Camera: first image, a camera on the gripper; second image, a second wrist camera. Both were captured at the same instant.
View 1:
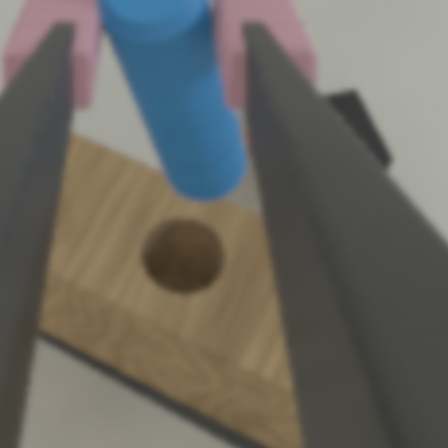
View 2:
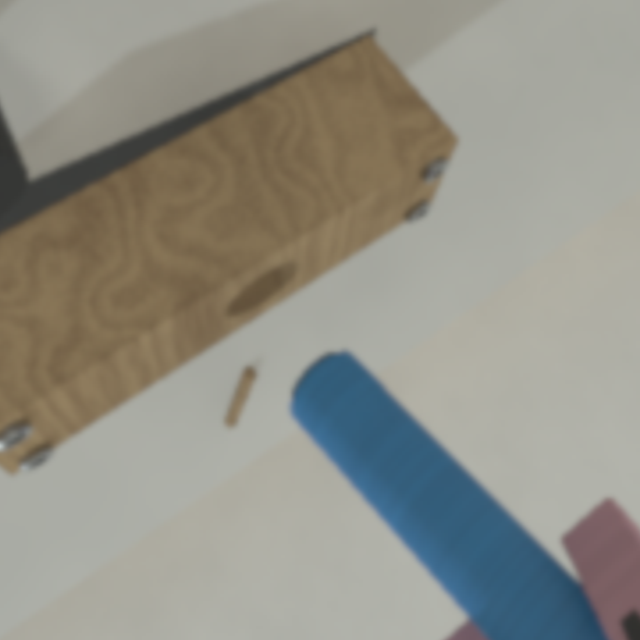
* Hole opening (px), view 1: [183, 254]
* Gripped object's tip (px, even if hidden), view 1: [206, 166]
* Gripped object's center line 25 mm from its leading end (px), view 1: [187, 108]
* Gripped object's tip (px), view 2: [315, 377]
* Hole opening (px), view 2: [263, 289]
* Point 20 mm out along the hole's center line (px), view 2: [324, 383]
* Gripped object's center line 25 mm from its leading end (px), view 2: [412, 481]
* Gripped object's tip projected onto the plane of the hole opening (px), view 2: [267, 303]
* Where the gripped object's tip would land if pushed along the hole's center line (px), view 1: [199, 212]
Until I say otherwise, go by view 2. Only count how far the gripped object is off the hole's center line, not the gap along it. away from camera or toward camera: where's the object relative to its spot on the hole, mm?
away from camera, 10.2 mm
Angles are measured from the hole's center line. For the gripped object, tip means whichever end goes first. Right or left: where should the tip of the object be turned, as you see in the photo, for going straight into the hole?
right
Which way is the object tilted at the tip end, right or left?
Left
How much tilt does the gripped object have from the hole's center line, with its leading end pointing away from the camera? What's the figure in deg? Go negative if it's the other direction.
+13
